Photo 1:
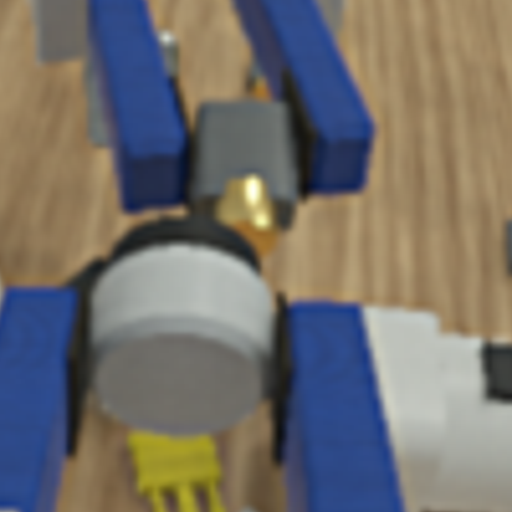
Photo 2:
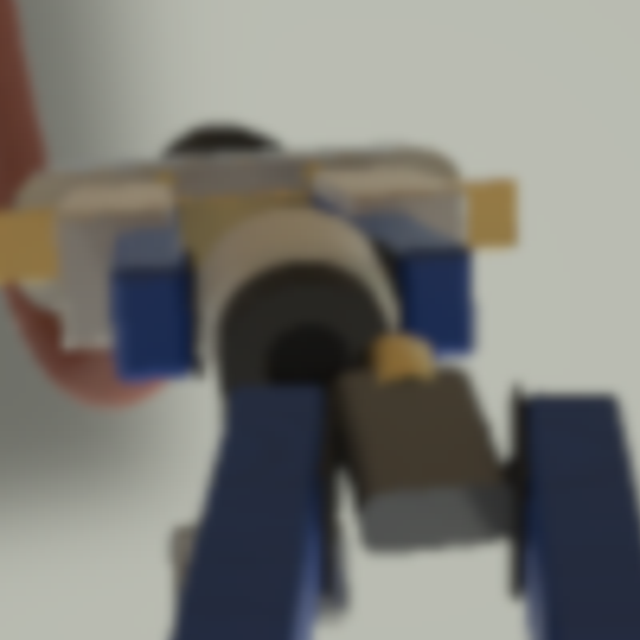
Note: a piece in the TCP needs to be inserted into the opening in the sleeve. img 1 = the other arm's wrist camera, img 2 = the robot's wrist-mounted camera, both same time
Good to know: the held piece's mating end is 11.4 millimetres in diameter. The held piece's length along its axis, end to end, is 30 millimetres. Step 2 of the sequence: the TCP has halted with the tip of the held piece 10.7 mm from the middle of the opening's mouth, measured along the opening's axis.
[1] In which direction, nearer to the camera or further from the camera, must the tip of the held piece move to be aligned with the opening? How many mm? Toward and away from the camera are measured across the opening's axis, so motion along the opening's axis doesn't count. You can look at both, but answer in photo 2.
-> Further, 1.1 mm
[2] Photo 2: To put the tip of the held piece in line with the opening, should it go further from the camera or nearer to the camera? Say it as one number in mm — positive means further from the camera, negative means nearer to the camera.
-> 1.1
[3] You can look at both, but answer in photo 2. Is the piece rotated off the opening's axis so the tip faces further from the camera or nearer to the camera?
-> Nearer
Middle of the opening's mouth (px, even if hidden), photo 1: (184, 269)
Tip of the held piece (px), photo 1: (244, 242)
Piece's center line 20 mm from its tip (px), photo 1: (243, 156)
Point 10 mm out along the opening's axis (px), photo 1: (186, 226)
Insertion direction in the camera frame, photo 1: [-0.08, 0.71, -0.70]
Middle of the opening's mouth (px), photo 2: (308, 362)
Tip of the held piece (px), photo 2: (393, 370)
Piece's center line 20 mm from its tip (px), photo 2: (422, 465)
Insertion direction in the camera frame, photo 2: [-0.16, -0.44, 0.88]
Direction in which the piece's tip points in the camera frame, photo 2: [-0.15, -0.53, 0.83]
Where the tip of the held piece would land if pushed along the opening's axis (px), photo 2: (379, 333)
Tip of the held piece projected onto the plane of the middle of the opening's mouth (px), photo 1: (244, 288)
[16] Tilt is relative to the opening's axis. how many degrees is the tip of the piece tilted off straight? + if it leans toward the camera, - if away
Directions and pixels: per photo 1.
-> -6°
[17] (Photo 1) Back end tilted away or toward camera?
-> toward
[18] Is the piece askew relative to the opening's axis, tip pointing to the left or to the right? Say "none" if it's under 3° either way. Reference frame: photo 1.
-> none
